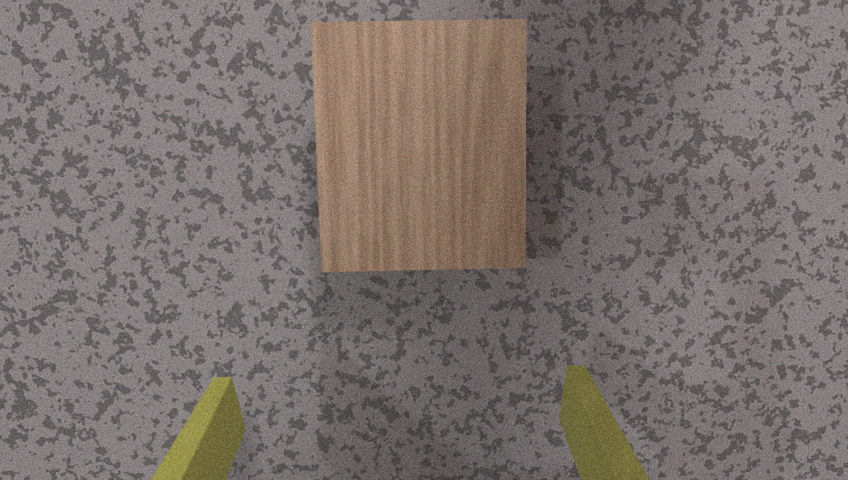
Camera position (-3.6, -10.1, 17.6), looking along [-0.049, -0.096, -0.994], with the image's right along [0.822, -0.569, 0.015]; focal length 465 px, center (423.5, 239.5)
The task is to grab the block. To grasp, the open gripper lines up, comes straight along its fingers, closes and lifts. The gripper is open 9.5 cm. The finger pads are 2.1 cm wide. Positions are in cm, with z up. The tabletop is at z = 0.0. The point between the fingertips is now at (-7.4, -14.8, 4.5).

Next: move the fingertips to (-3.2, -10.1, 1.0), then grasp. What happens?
It's held firmly, and lifts cleanly.

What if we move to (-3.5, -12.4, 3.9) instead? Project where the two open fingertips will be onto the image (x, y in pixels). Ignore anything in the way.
(303, 259) and (622, 249)

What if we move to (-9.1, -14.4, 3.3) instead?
(203, 405) and (500, 395)
